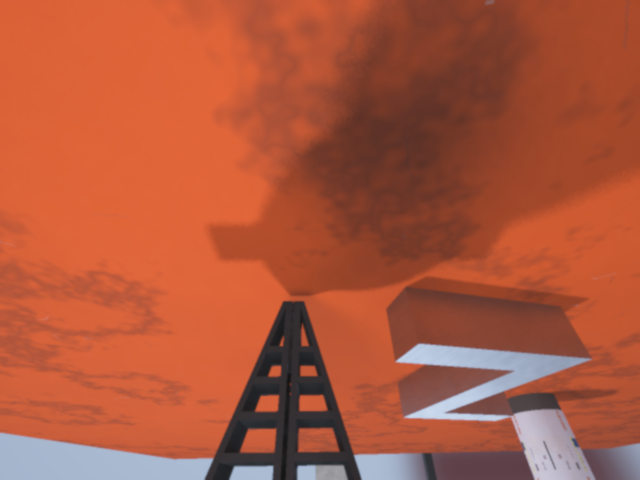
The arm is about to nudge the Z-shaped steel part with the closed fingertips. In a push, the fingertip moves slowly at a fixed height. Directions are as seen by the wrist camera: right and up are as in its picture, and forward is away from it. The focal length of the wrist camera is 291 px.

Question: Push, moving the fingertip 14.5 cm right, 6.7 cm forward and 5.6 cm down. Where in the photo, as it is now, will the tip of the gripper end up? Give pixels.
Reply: [512, 366]

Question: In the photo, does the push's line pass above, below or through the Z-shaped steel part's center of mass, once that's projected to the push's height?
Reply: Above it

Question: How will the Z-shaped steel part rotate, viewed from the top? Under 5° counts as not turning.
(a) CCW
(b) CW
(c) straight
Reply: b

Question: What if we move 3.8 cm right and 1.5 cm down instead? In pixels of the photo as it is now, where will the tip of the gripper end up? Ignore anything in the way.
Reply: [378, 342]

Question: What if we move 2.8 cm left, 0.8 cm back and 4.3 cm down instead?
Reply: [227, 413]

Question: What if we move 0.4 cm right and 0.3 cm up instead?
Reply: [303, 303]
